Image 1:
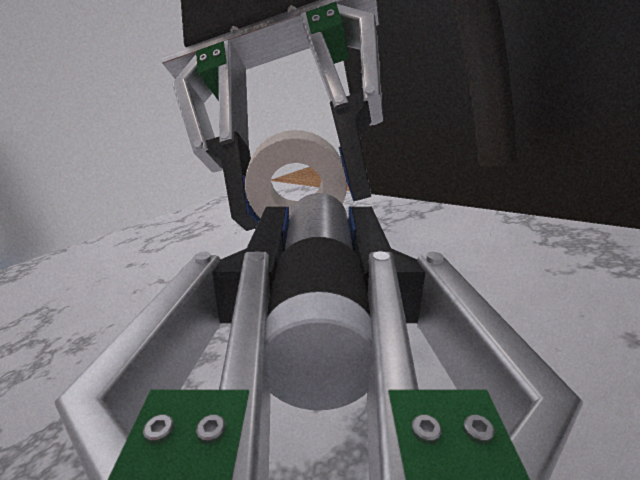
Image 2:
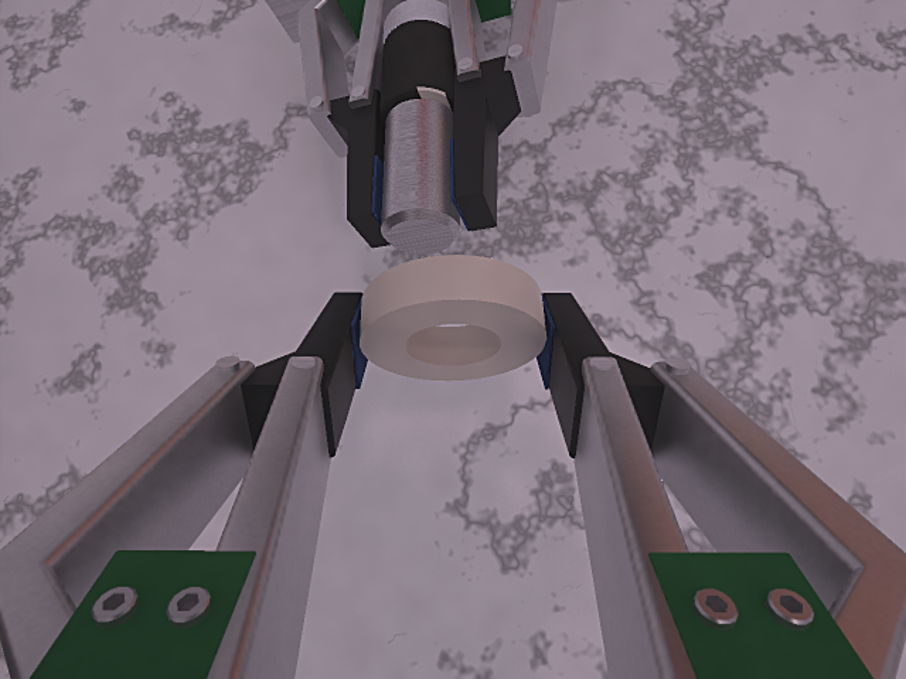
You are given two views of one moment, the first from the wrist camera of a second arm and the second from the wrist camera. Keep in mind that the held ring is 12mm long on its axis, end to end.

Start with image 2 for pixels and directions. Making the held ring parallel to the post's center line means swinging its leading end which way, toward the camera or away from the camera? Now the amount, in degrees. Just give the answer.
toward, 5 degrees
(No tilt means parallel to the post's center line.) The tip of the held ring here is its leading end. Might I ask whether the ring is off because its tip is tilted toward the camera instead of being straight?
No
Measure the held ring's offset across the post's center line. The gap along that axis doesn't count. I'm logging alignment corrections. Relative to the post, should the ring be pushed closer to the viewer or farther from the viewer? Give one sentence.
It should be pushed farther from the viewer.
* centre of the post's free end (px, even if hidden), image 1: (318, 217)
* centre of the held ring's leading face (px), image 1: (296, 188)
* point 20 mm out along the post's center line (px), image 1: (318, 199)
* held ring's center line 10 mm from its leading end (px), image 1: (296, 179)
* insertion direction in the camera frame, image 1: [0.00, 0.45, -0.89]
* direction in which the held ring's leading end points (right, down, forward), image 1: [0.04, 0.52, -0.85]
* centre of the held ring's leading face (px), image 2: (451, 305)
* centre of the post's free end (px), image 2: (420, 237)
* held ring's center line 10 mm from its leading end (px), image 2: (453, 339)
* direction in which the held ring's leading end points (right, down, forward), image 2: [-0.03, -0.89, 0.45]
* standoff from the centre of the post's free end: 24.8 mm
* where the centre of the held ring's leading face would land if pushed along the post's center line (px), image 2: (451, 224)
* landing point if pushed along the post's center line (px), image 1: (293, 209)
